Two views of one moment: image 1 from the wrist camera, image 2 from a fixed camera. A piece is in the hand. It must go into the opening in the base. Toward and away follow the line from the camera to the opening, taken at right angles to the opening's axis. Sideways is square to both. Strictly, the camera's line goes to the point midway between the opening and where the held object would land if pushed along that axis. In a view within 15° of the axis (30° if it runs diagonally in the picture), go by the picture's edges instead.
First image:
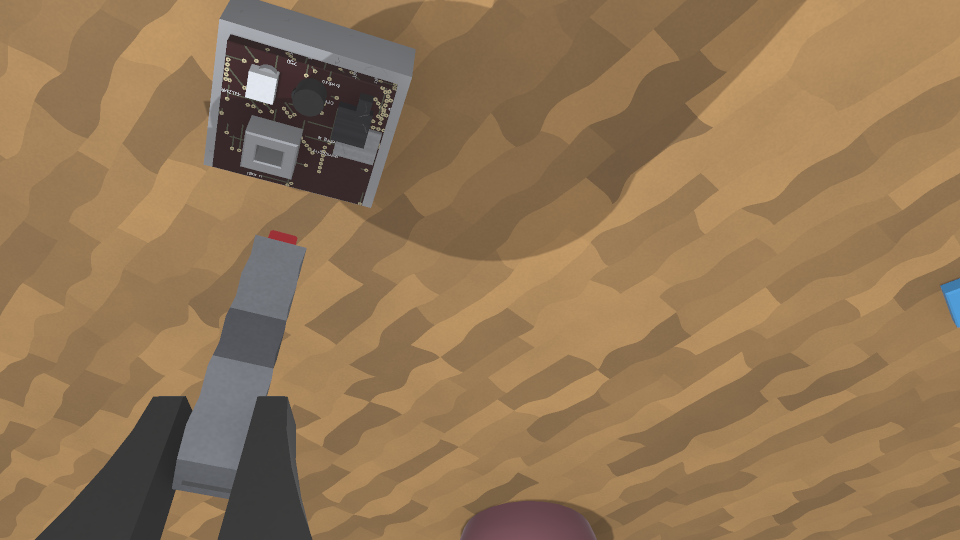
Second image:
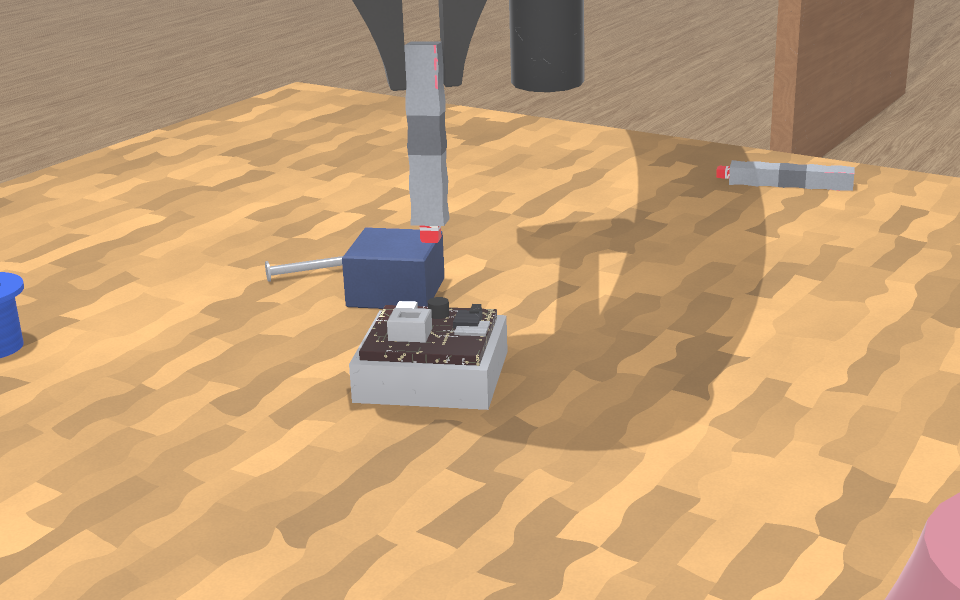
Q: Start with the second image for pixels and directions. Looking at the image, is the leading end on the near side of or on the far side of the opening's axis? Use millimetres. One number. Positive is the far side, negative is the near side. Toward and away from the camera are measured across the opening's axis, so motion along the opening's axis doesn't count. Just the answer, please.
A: -2.6
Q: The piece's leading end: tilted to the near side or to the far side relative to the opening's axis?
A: near side
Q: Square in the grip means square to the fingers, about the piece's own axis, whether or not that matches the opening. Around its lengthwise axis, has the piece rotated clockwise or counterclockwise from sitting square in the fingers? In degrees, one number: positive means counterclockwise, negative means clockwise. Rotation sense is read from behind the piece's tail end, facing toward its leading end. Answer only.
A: -20
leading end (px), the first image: (283, 239)
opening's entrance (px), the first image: (268, 156)
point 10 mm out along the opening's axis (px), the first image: (259, 181)
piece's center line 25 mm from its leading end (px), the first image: (259, 315)
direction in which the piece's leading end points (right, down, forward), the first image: [-0.02, -0.62, 0.78]
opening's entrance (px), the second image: (409, 314)
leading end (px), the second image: (430, 241)
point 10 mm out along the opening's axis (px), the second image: (407, 286)
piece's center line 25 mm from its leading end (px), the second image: (427, 164)
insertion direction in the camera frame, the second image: [0.03, 0.92, 0.40]
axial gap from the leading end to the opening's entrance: 26.4 mm
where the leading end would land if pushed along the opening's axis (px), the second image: (434, 316)
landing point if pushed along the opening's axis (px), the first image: (303, 168)
